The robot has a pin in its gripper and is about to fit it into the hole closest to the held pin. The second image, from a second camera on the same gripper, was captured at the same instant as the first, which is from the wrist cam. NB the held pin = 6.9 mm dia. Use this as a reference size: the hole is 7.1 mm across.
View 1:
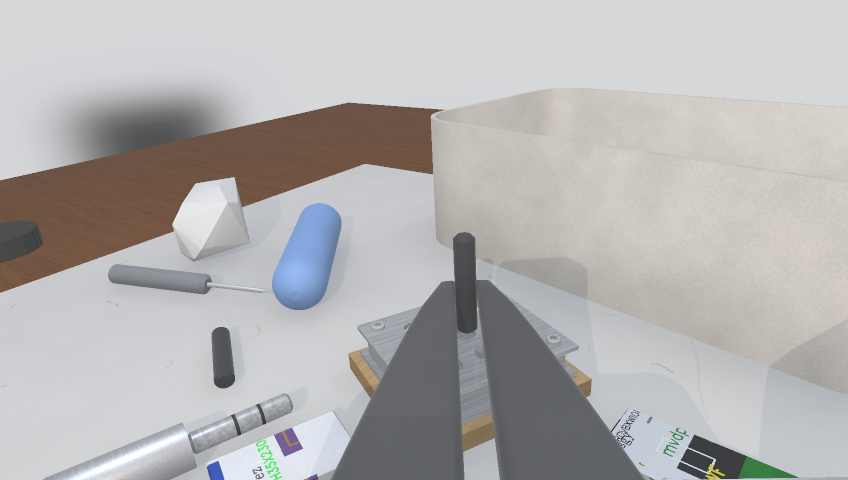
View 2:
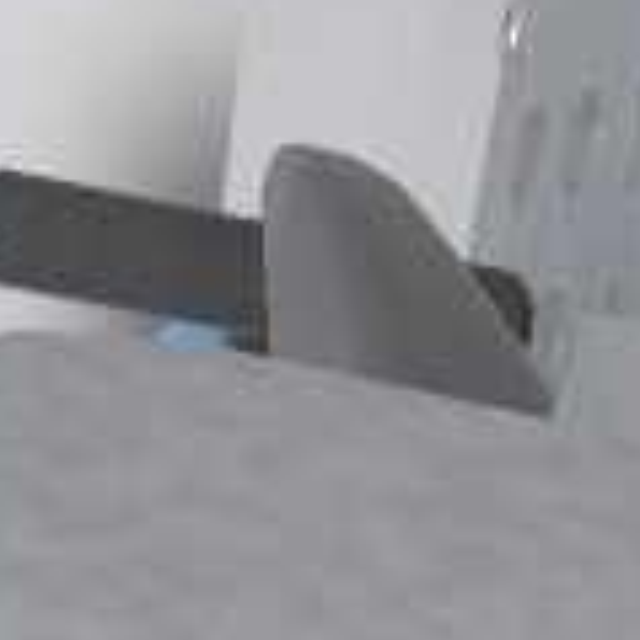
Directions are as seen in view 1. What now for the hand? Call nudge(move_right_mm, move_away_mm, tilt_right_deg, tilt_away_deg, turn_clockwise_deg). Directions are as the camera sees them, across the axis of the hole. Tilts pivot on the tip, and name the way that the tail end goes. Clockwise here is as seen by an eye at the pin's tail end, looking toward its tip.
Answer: nudge(-0.7, 0.0, 1, 0, 0)
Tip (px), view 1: (467, 329)
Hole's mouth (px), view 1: (465, 333)
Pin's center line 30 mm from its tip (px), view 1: (464, 245)
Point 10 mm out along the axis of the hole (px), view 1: (464, 307)
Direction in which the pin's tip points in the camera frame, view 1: [0.06, 0.92, 0.39]
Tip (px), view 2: (522, 331)
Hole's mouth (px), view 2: (544, 345)
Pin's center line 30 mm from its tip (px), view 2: (26, 232)
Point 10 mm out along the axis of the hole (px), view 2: (381, 311)
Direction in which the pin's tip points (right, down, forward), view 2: [0.98, 0.20, 0.09]
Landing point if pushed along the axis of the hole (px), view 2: (547, 336)
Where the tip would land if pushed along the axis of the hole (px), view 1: (467, 333)
